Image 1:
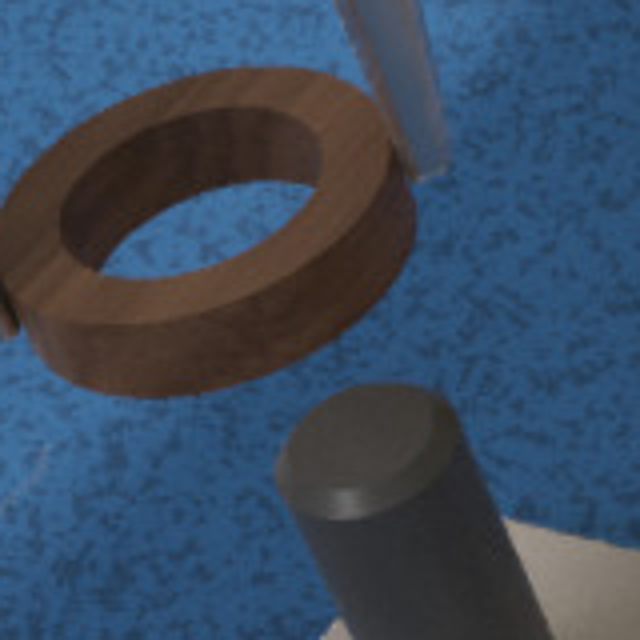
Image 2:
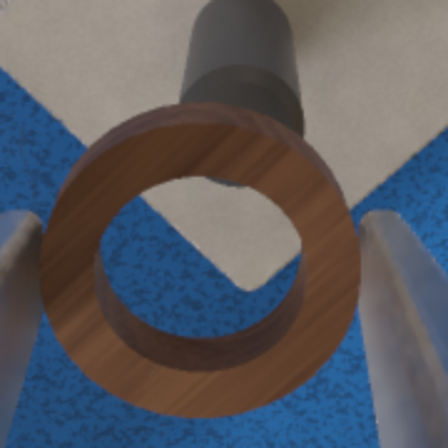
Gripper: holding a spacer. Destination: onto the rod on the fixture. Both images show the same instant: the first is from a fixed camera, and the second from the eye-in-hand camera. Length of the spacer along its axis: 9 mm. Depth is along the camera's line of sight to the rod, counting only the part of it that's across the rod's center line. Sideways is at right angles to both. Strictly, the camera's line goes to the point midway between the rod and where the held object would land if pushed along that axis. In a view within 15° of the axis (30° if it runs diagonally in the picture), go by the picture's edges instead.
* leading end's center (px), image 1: (222, 266)
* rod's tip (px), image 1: (360, 435)
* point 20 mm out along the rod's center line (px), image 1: (293, 292)
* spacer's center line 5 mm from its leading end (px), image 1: (205, 225)
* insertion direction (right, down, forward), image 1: [0.20, 0.68, 0.71]
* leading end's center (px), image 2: (201, 248)
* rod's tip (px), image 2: (239, 131)
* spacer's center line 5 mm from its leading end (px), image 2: (201, 263)
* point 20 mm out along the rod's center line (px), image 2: (238, 181)
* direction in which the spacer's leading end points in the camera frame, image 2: [-0.03, -0.34, 0.94]
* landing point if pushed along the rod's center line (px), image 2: (209, 163)
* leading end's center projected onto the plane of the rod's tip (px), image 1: (327, 483)
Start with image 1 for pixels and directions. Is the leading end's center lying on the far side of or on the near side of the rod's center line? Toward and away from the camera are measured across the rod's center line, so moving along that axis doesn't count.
near side
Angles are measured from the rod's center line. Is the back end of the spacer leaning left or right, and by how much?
Right, 2°
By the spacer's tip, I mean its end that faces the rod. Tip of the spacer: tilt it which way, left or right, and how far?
2° to the right
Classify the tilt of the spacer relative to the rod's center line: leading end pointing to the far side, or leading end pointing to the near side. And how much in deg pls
2° to the near side
